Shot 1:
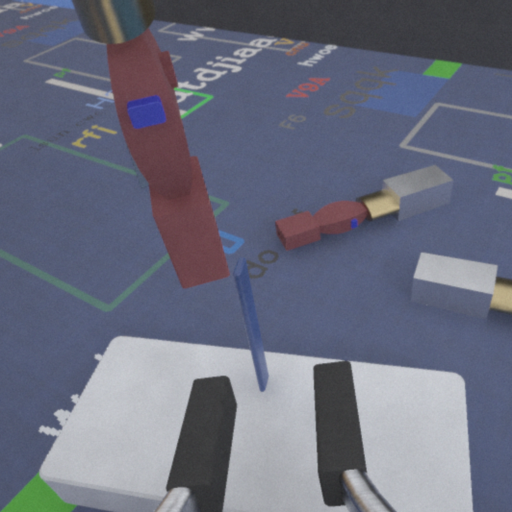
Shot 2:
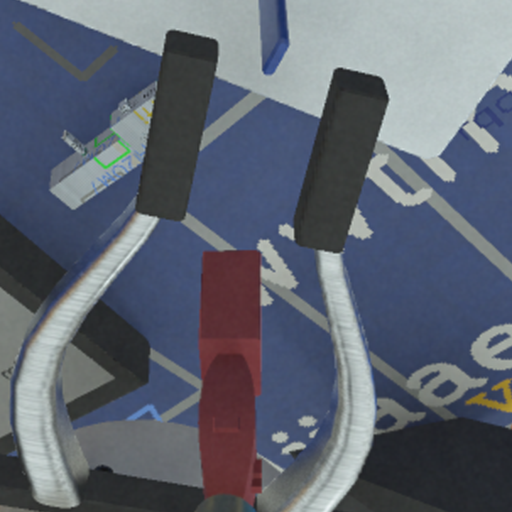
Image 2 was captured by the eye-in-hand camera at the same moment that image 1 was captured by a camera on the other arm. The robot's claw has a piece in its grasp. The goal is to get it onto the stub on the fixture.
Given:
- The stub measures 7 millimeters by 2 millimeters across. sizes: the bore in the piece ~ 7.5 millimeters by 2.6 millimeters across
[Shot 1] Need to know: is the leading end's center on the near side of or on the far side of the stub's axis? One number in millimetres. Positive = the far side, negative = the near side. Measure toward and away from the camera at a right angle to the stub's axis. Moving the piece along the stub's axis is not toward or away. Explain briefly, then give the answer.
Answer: Shot 1: leading end at (201,257), stub at (239,265)
Shot 2: leading end at (232,279), stub at (275,59)
Let g be the gap along the axis, d the offset away from shot 1's camera, and s the offset to the right in shot 1
s ≈ -7.5 mm
In shot 1 it looks 2.8 mm out along the axis: 0.74 g + 0.68 d + 0.03 s = 2.8
In shot 2 it looks 32.0 mm out along the axis: 0.55 g - 0.83 d + 0.06 s = 32.0
Solving: g = 24.9 mm, d = -22.6 mm
Final answer: -22.6
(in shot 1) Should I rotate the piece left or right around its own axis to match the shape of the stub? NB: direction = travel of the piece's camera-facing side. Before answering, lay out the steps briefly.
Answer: Across its leading end, its midline runs from (178,263) to (224,251)
Matched to the stub, that would run from (179,256) to (223,259)
So it's rolled about 26° right
Final answer: Left
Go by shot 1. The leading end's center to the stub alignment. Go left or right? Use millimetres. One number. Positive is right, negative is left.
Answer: 7.5
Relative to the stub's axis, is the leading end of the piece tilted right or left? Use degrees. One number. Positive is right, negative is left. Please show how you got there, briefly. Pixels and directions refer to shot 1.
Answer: Leading end at (201,257)
30 mm back along its center line: (152,114)
If it were straight, that would be at (159,107)
The difference has a component of 7.4 px left
At about 7.05 px/mm, that's 7.4 / 7.05 = 1.0 mm
Its back end leans asin(1.0 / 30) = 2° that way, so its leading end points right
Final answer: 2
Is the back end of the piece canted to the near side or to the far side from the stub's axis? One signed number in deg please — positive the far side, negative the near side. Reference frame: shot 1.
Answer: -4
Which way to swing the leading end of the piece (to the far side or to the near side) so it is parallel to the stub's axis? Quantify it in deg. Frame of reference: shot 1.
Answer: Near side, 4°
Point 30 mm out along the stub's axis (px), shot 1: (217,164)
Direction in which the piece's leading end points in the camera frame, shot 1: [0.10, 0.68, 0.73]
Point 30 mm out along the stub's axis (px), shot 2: (284,186)
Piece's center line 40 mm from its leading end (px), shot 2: (227,502)
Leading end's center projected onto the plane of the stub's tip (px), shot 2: (230,176)
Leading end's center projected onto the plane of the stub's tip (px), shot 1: (224,339)
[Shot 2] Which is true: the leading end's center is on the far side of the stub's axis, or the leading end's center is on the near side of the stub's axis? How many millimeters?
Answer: Far side, 22.3 mm
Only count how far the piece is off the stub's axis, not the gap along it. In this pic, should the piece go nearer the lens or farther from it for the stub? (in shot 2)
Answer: Nearer
